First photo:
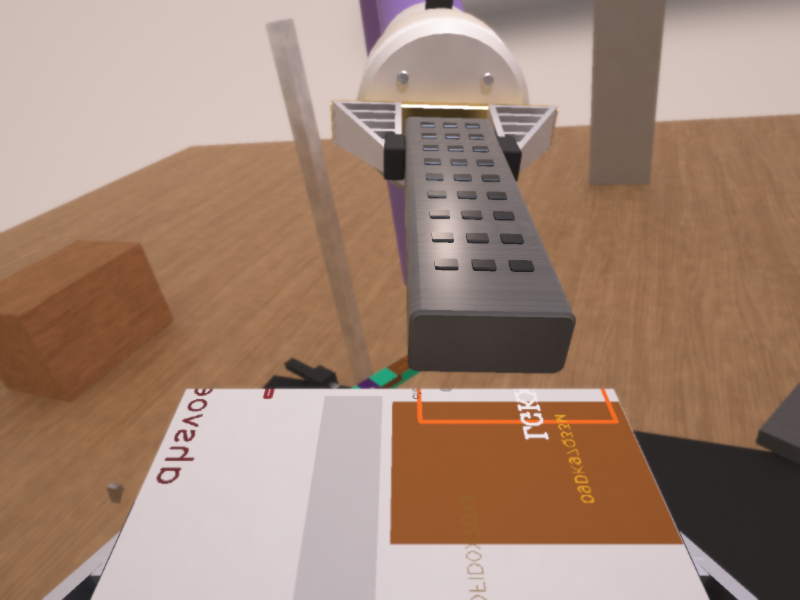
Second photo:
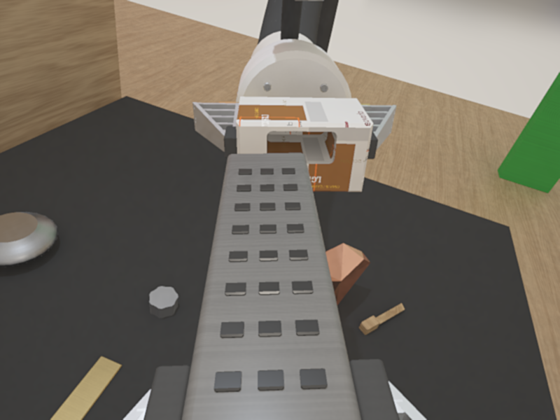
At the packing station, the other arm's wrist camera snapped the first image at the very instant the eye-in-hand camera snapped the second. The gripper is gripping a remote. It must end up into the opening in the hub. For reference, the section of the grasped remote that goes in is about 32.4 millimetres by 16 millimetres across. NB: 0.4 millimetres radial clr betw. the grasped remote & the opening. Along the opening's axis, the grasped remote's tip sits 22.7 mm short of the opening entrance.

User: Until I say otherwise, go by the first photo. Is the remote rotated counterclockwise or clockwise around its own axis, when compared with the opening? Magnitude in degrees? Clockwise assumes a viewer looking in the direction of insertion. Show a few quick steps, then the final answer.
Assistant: Across its tip, its midline runs from (412, 343) to (567, 346)
Matched to the opening, that would run from (412, 345) to (567, 345)
So it's rolled about 1° counterclockwise
=> 1 degree counterclockwise

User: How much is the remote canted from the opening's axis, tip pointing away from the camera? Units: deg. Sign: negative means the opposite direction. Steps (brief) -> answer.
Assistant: Tip at (489, 345)
50 mm back along its center line: (465, 227)
If it were straight, that would be at (465, 227)
The difference has a component of 0.0 px away from the camera
At about 3.23 px/mm, that's 0.0 / 3.23 = 0.0 mm
Its tail end leans asin(0.0 / 50) = 0° that way
=> 0
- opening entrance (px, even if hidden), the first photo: (407, 434)
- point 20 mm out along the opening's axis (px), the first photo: (406, 354)
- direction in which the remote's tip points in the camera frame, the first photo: [0.00, 0.58, -0.82]
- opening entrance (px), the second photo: (301, 147)
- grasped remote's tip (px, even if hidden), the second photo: (266, 169)
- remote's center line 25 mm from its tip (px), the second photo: (267, 201)
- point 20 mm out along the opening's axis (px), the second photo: (305, 167)
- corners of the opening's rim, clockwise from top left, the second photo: (266, 130), (337, 131), (333, 163), (266, 163)
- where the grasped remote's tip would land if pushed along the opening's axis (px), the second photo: (266, 147)
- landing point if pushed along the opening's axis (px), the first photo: (508, 434)

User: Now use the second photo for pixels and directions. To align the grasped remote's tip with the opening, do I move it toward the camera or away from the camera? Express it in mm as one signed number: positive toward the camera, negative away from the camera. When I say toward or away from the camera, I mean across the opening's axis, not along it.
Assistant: -2.3

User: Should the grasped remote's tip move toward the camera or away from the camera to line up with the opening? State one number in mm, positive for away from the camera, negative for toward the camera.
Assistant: +2.3
